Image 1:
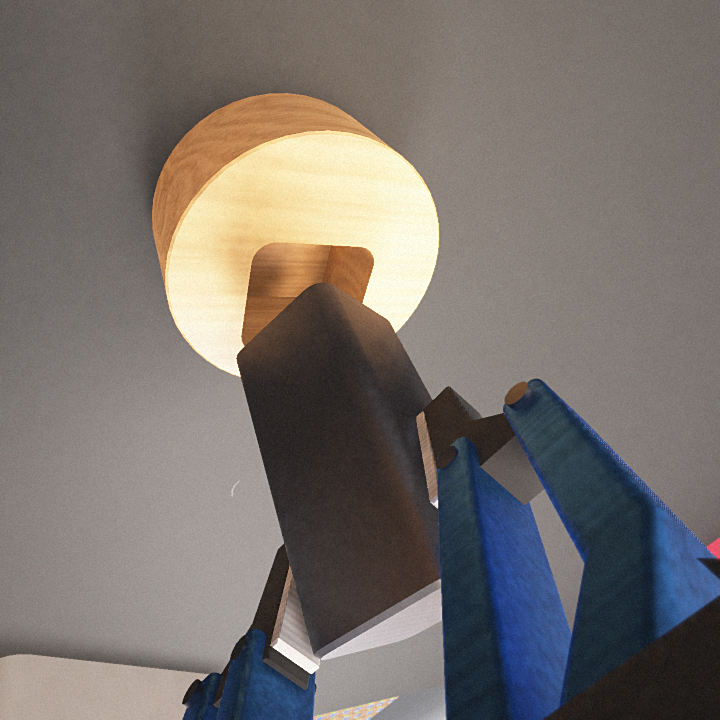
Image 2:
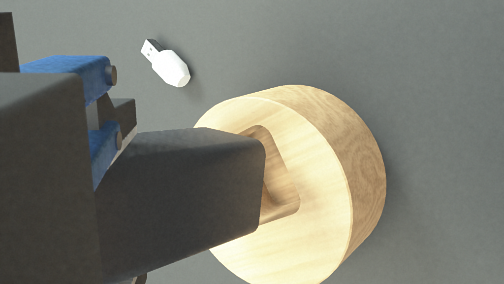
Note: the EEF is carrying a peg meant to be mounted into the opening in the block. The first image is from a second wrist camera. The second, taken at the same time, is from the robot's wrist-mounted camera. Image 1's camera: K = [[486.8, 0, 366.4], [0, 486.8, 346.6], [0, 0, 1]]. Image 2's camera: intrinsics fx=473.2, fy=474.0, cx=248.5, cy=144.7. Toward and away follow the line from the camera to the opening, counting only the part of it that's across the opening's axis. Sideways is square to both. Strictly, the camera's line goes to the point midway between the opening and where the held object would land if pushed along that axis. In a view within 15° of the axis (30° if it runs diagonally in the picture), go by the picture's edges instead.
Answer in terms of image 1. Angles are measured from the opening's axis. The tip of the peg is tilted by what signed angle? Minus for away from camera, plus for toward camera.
+7°
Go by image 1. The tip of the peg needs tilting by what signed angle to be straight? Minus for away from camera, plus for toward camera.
-7°
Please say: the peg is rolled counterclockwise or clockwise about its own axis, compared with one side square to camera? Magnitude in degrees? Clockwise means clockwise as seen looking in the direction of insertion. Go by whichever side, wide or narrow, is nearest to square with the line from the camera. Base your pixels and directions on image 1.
Counterclockwise, 30°
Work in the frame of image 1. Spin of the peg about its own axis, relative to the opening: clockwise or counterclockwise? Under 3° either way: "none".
Clockwise
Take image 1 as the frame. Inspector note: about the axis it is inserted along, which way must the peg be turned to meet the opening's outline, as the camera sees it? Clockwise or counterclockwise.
counterclockwise
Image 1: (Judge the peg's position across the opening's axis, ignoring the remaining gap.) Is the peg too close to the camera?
No.
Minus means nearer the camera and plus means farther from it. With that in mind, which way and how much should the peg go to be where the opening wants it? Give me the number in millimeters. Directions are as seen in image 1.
-3.0 mm
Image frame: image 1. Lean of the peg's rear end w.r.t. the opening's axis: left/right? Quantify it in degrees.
Left, 5°
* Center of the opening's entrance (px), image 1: (308, 300)
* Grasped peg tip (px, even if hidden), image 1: (316, 340)
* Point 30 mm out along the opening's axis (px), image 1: (344, 363)
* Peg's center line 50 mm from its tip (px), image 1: (379, 497)
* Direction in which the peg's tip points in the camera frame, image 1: [-0.35, -0.73, 0.59]
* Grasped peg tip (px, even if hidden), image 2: (227, 178)
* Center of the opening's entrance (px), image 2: (250, 179)
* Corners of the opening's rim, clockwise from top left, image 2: (201, 152), (264, 119), (305, 209), (237, 232)
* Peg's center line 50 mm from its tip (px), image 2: (117, 202)
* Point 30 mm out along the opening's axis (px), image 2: (202, 203)
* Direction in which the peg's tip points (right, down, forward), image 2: [0.63, -0.09, 0.77]
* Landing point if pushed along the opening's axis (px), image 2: (247, 168)
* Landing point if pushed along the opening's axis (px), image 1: (301, 313)
